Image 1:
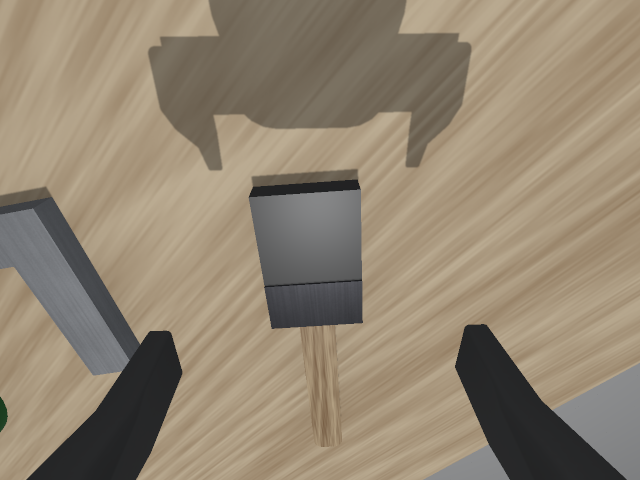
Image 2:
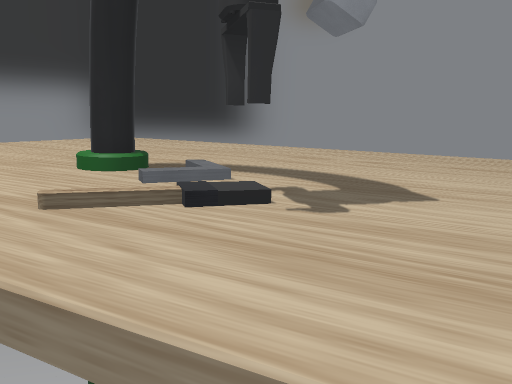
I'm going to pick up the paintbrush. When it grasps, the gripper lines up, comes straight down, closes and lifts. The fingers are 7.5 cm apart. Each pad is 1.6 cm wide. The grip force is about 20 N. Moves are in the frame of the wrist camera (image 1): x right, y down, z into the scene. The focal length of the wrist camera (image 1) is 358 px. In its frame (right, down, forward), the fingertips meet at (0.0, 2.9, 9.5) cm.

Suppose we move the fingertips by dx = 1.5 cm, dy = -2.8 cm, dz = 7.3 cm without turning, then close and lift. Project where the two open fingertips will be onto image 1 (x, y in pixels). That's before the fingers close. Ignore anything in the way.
(270, 244) and (430, 241)

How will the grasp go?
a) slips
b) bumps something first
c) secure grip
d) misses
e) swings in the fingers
b

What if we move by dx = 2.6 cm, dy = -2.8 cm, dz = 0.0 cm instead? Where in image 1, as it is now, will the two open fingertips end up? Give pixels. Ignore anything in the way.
(277, 246) and (558, 241)

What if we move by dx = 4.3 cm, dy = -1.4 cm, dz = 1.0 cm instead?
(336, 294) and (590, 289)

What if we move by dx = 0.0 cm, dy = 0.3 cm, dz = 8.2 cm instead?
(243, 306) and (395, 303)

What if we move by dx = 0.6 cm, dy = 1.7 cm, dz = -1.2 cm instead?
(183, 443) and (507, 436)
